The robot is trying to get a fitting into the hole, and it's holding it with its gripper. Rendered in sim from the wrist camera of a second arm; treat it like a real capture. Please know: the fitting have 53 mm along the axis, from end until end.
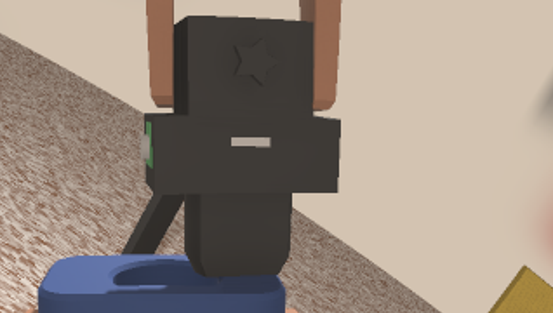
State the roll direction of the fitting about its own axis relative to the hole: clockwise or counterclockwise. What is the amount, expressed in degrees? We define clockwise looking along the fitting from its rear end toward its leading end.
7° counterclockwise

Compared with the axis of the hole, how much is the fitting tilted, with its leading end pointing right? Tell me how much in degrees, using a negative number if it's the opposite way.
1

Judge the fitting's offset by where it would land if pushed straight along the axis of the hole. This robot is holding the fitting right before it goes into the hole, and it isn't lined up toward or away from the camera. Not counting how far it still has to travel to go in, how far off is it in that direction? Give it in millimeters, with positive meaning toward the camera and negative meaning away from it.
-2.1 mm

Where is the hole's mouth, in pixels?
(165, 274)

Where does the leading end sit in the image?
(236, 268)

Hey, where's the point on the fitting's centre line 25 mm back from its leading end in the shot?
(239, 154)

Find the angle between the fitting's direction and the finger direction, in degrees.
4

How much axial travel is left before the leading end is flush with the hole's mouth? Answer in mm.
1.1 mm

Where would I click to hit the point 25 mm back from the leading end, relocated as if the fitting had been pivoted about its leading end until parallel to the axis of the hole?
(240, 154)

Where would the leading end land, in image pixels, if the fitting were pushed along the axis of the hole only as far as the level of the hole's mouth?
(236, 273)
